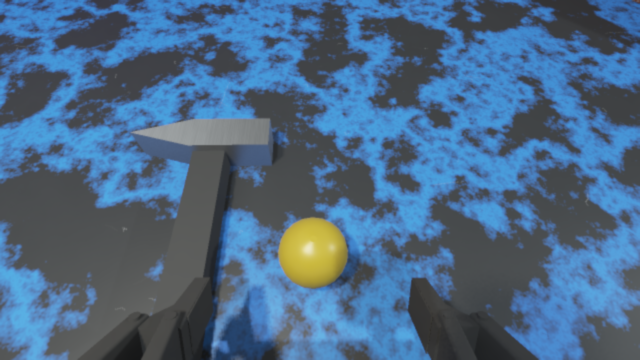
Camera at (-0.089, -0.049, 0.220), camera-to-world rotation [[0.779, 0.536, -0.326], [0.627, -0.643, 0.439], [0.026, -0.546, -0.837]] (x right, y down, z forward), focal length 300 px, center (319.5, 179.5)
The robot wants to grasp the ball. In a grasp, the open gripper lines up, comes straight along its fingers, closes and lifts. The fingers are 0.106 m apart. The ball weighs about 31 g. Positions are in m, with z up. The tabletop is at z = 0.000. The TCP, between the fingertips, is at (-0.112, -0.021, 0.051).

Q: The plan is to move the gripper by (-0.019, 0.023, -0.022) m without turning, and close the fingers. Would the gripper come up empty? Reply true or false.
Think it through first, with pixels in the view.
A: Open fingertips: (230, 253) and (392, 254)
Their height above the table: 0.029 m
Way in: clear.
The fingers overlap it by 0.017 m from their tips.
Width at the pads: 0.043 m
Once gripped, the pads press on it about 20° from head-on.
Weight: about 31 g
Center of mass: (313, 252)
The pads can hold that.
Answer: false

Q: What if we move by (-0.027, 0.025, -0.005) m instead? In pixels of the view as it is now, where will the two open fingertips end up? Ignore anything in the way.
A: (217, 234) and (388, 234)

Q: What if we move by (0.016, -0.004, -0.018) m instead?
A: (233, 326) and (420, 326)

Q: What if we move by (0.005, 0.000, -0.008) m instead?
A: (222, 304) and (413, 303)

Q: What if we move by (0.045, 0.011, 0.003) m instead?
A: (288, 336) and (502, 335)

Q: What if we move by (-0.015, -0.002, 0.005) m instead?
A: (186, 277) and (385, 277)
